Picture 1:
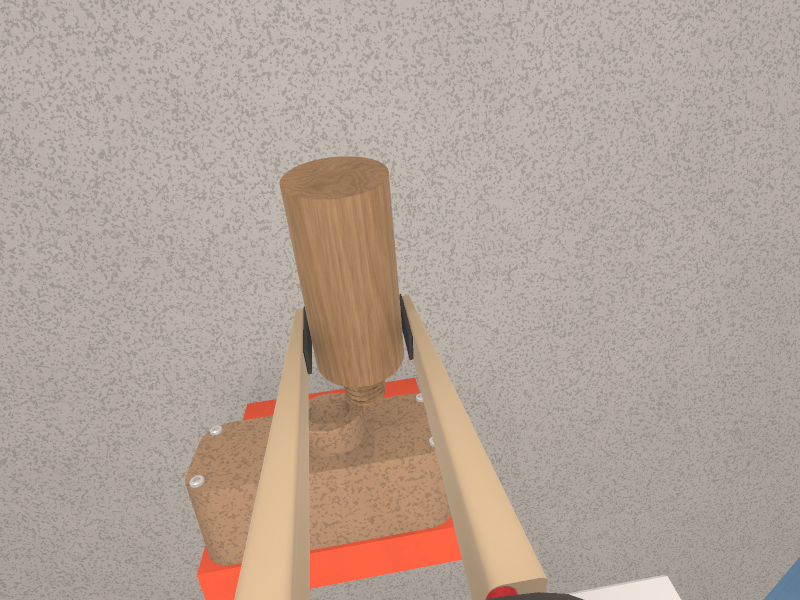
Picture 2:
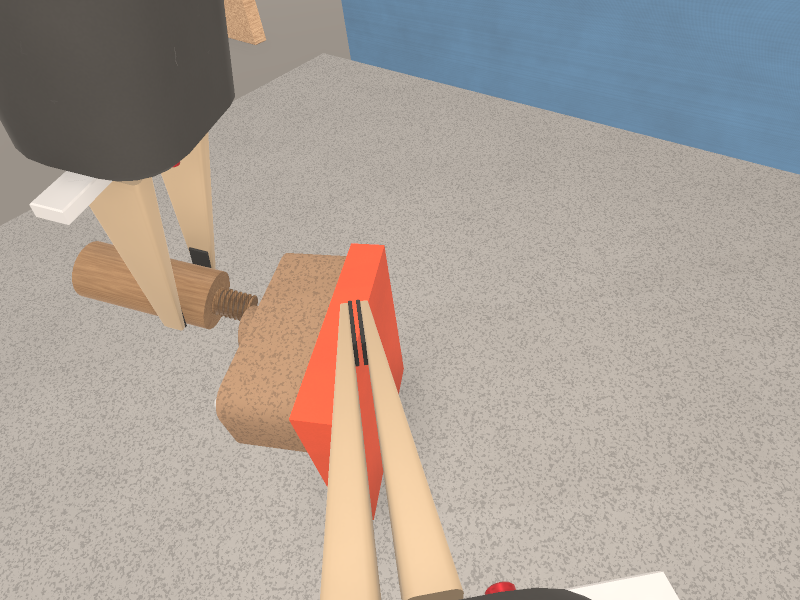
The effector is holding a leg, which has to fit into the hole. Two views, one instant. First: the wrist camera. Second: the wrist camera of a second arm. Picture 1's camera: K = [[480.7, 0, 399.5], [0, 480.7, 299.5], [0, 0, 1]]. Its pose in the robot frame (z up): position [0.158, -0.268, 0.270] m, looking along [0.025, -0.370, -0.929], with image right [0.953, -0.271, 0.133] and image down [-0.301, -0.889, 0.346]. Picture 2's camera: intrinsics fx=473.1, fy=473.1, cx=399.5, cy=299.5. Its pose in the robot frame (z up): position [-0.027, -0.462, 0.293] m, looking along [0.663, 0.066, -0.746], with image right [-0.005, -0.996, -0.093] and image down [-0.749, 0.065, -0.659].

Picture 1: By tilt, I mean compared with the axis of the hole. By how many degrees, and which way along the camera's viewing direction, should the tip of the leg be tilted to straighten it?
15.7° toward the camera
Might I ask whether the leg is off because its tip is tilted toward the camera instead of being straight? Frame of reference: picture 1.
No
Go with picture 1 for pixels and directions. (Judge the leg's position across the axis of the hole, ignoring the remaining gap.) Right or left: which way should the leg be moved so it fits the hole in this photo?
left
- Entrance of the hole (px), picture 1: [328, 410]
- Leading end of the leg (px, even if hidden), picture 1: [365, 391]
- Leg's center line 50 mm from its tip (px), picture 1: [350, 287]
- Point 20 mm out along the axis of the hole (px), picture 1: [320, 365]
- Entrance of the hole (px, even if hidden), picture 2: [251, 331]
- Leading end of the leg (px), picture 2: [253, 309]
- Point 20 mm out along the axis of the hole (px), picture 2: [215, 328]
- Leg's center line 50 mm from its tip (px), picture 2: [162, 286]
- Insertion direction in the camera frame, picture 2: [0.98, 0.07, -0.18]
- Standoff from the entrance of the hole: 5 mm
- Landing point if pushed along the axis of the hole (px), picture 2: [262, 310]
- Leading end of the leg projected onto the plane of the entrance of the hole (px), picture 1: [367, 403]
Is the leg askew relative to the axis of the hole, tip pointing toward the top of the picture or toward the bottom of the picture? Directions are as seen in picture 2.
Down
